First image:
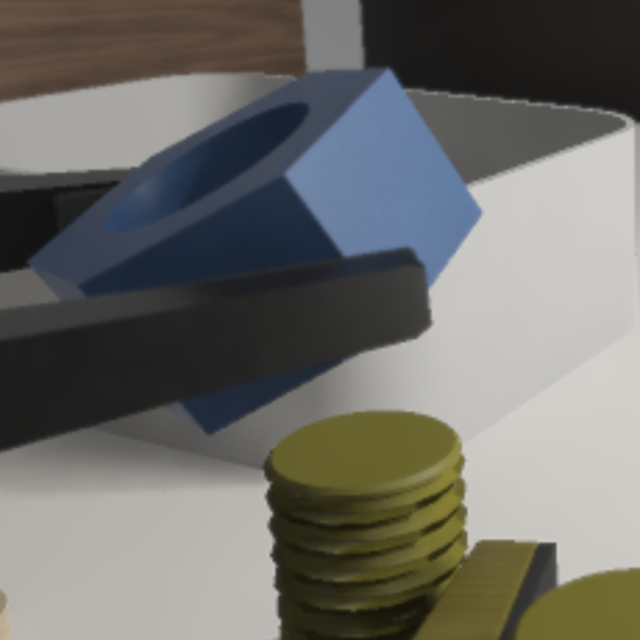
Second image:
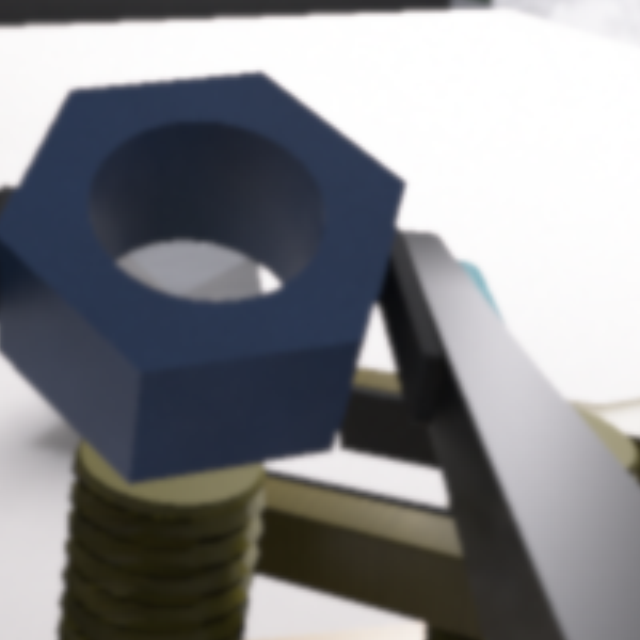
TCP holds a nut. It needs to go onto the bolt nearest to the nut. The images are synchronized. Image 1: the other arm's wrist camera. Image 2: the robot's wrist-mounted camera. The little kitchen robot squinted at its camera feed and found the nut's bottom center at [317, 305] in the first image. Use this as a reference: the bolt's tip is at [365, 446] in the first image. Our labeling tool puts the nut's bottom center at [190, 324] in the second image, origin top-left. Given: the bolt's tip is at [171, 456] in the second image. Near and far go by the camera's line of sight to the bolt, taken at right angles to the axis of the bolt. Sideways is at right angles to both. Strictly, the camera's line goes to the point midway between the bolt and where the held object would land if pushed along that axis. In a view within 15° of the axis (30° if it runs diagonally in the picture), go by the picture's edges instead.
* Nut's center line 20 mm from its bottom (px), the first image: [211, 167]
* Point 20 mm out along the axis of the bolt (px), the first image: [355, 293]
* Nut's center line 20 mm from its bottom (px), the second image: [207, 208]
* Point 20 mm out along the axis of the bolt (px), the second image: [188, 303]
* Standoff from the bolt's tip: 19 mm
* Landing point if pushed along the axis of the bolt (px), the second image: [173, 474]
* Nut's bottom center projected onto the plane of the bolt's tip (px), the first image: [329, 453]
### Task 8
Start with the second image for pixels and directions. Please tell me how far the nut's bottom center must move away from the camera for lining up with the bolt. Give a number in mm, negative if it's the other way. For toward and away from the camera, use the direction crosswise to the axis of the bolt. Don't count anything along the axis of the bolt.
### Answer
4
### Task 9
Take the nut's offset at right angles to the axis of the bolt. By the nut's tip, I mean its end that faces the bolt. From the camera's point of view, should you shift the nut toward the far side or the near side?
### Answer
The far side
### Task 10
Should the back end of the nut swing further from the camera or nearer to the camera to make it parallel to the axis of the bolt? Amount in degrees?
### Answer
Further, 29°
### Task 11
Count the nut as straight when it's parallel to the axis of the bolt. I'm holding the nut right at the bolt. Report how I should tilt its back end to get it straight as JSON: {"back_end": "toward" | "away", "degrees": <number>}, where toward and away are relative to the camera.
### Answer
{"back_end": "away", "degrees": 29}
